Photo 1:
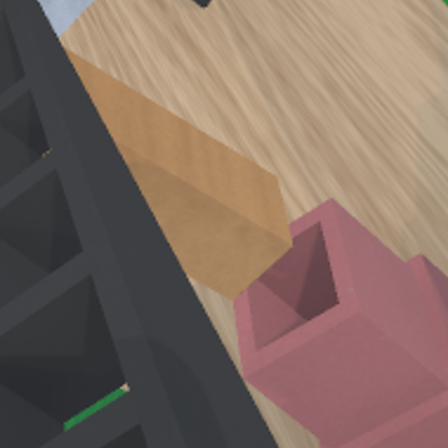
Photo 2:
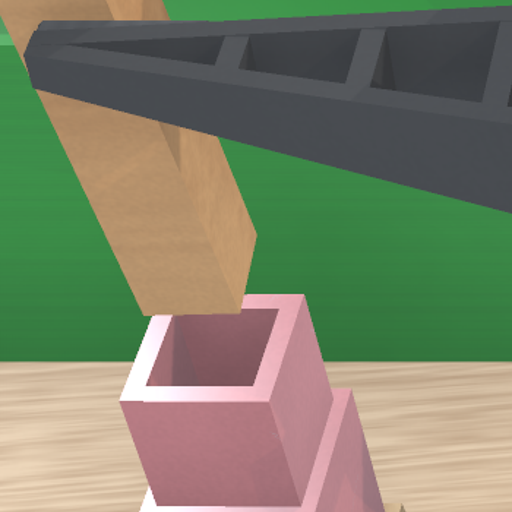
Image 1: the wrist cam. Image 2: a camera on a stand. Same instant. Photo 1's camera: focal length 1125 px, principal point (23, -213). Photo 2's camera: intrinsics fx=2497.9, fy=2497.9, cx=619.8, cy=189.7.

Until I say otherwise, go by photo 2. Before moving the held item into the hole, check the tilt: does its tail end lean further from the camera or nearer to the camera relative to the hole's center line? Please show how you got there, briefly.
If it were straight, the held item would be seen about 51° from end-on
It's seen about 42° from end-on
Its tail end leans 51 - 42 = 9° nearer to the camera, so its leading end points further from the camera
Answer: Nearer
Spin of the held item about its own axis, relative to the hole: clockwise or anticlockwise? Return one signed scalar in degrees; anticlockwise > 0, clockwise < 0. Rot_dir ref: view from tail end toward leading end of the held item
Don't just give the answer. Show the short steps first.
Across its leading end, its midline runs from (154, 277) to (249, 275)
Matched to the hole, that would run from (154, 276) to (249, 276)
So it's rolled about 2° anticlockwise
Answer: 2
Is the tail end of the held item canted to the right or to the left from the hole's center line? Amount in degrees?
4° left
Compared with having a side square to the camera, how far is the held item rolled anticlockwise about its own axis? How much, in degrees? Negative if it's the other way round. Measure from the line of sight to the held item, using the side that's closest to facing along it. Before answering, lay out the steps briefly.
Across its leading end, its midline runs from (154, 277) to (249, 275)
Square to the camera, that would run from (155, 296) to (247, 256)
So it's rolled about 29° clockwise
Answer: -29
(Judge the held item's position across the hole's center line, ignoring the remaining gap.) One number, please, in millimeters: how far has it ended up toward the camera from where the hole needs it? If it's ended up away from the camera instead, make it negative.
-2.1 mm
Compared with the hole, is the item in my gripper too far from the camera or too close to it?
It's too far from the camera.
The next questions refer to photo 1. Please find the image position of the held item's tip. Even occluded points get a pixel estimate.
(256, 238)
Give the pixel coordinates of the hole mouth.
(288, 284)
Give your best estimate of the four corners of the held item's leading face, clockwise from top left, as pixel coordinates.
(222, 230), (278, 177), (294, 246), (233, 301)
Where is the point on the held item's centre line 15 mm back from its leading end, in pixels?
(168, 186)
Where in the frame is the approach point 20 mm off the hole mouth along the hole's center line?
(192, 203)
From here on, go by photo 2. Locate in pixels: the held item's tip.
(201, 276)
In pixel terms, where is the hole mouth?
(213, 346)
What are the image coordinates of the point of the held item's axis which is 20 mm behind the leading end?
(156, 172)
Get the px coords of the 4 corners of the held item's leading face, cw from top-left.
(163, 239), (257, 236), (240, 314), (144, 317)
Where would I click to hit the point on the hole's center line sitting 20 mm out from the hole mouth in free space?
(175, 227)
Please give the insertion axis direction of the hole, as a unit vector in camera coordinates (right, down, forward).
[0.13, 0.76, 0.64]
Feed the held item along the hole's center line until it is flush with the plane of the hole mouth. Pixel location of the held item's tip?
(219, 333)
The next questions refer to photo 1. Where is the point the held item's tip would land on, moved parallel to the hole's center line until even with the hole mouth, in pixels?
(302, 277)
